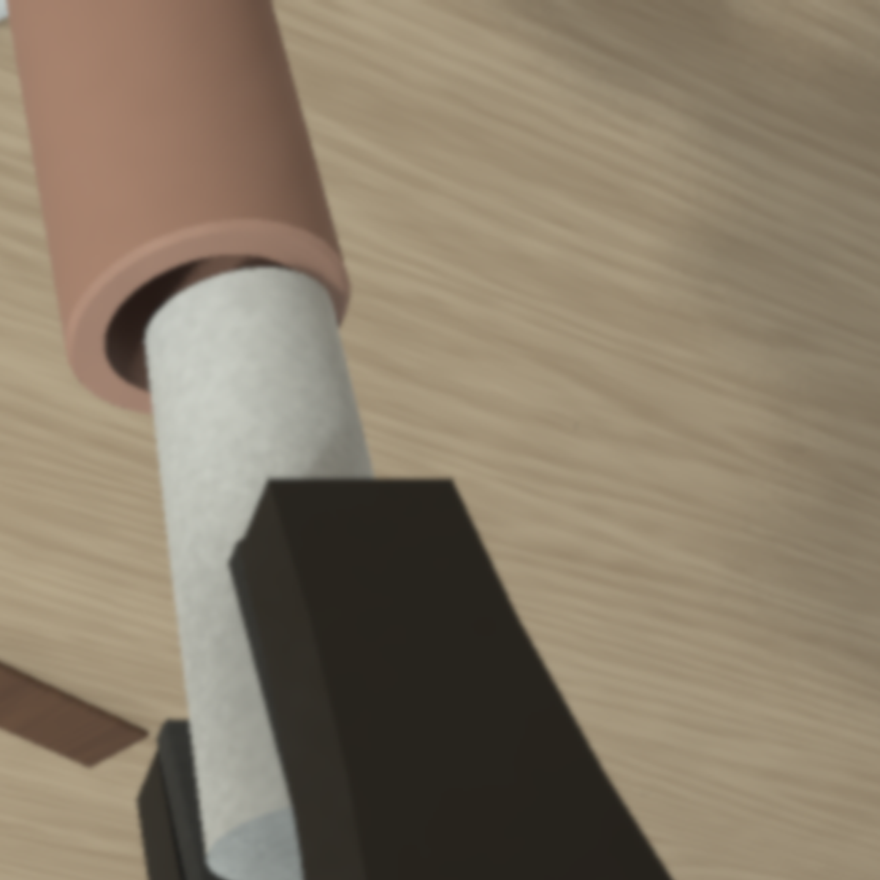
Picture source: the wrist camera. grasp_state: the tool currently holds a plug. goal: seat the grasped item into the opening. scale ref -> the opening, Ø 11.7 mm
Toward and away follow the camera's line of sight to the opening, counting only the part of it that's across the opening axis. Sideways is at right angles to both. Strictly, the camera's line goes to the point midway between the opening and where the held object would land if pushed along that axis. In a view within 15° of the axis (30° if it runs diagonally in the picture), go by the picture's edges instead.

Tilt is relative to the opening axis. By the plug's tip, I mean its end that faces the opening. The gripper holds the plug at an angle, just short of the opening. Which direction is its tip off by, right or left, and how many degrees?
Right, 2 degrees
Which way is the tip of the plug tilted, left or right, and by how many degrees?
Right, 2 degrees
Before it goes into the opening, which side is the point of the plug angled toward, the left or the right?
It's angled toward the right.
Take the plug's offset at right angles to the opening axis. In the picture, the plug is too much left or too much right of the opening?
Too much right
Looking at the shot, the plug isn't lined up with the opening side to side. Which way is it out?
Right
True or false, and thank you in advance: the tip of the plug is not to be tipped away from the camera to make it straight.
False
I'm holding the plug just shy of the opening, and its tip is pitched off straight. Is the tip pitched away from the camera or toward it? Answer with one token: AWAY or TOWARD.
TOWARD
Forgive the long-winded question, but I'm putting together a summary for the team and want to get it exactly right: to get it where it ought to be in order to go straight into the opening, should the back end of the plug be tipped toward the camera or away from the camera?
Toward
